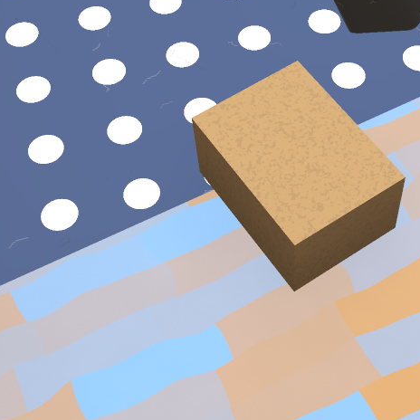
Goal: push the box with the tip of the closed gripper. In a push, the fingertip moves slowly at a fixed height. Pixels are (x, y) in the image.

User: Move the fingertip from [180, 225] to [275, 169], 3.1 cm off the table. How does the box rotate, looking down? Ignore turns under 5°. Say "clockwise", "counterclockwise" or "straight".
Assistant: straight
